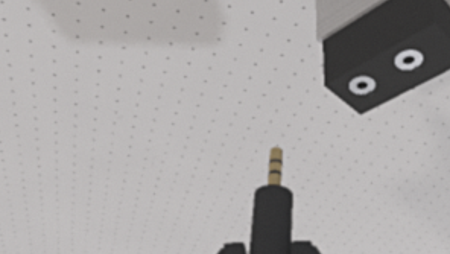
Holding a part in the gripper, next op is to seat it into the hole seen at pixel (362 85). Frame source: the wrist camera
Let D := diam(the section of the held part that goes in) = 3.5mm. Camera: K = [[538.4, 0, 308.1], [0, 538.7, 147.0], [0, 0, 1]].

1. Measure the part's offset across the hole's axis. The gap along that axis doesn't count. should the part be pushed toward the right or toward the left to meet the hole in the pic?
toward the right

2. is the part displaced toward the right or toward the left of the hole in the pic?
toward the left

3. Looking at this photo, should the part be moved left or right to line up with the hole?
It should be moved right.

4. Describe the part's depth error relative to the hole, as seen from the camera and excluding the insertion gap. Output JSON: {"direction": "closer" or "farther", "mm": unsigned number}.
{"direction": "closer", "mm": 13.8}

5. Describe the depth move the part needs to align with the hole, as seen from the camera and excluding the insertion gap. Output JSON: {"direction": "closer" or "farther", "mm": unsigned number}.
{"direction": "farther", "mm": 13.8}

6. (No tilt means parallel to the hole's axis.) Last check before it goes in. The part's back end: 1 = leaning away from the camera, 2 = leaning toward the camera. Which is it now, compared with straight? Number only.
2

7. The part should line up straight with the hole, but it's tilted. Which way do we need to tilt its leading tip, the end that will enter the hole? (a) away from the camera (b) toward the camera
b
